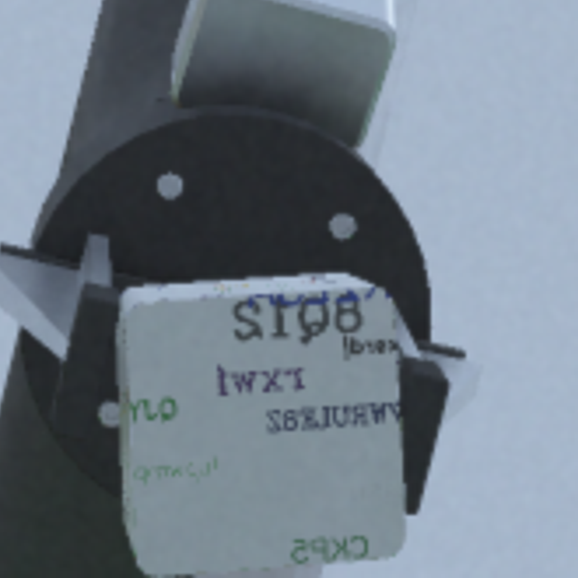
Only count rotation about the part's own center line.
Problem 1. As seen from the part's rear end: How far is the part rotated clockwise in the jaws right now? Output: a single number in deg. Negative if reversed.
17
